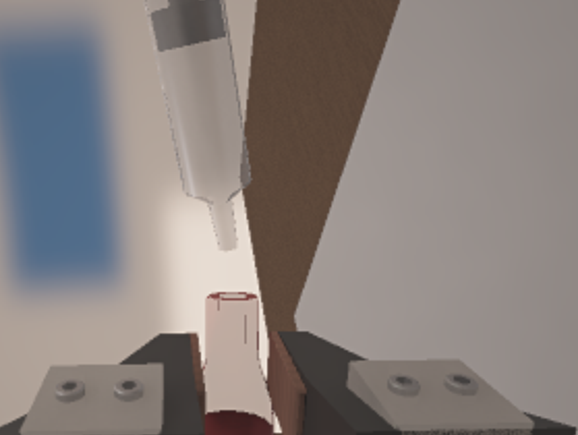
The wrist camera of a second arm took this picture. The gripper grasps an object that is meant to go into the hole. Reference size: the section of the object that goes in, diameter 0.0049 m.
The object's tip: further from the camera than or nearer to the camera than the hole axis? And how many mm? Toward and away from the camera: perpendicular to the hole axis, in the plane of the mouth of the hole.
Can't tell exactly from this view: somewhere between 4.0 mm nearer and 6.0 mm further. I'd look again from closer, or from another side.
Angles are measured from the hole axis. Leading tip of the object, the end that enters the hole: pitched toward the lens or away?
Away
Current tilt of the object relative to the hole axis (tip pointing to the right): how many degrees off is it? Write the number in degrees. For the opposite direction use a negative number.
9.5
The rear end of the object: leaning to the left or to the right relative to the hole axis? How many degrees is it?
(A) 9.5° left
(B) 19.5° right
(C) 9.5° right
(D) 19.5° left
A
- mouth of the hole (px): (232, 295)
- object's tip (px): (228, 247)
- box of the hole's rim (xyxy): [218, 293, 246, 298]
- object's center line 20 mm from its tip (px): (210, 150)
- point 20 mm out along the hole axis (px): (233, 199)
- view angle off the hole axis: 79.5°
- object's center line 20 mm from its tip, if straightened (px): (228, 147)
